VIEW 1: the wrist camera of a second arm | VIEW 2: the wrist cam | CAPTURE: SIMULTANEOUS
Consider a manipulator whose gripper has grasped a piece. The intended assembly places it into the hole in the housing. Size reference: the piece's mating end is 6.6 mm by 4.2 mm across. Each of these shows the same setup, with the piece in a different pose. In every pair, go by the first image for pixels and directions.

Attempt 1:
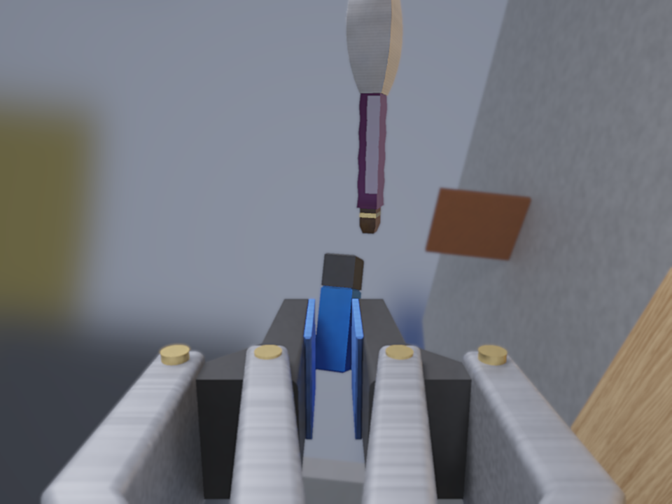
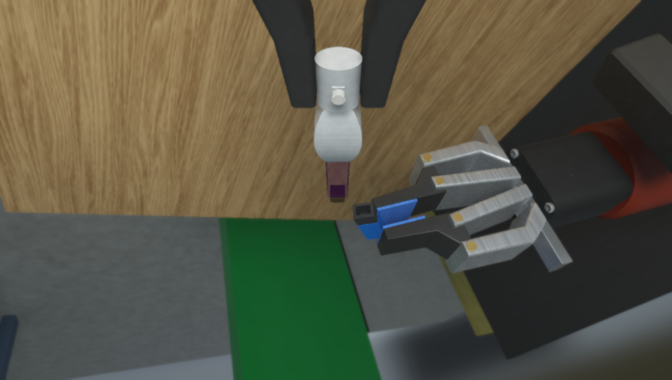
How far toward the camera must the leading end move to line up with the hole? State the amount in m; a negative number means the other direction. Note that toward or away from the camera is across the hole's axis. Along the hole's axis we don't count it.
0.0090

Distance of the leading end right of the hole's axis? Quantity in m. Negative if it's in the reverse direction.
0.0055

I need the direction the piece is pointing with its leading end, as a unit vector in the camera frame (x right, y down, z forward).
[-0.01, 0.98, 0.21]

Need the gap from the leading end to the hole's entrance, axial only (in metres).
0.0075 m

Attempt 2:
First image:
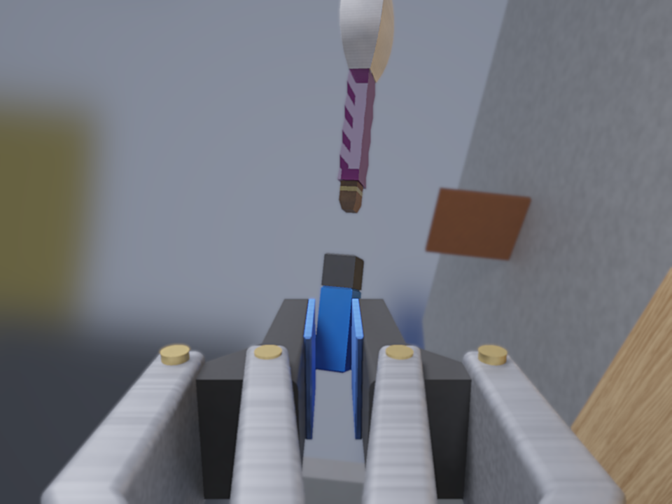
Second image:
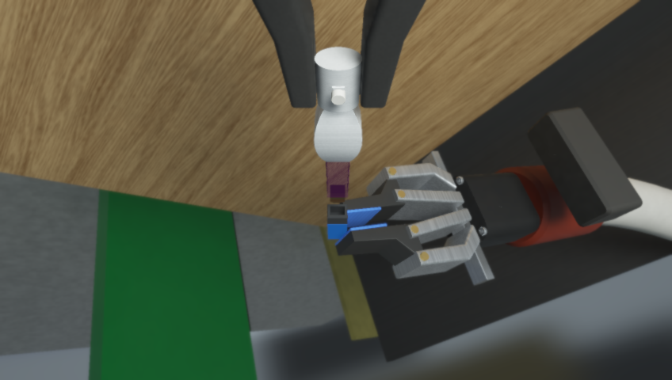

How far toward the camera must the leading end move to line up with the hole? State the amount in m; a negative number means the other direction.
0.0000

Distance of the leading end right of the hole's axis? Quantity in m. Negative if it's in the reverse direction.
0.0000

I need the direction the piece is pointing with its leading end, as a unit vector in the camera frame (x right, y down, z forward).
[-0.10, 0.99, -0.10]

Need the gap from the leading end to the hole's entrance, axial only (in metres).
0.0108 m
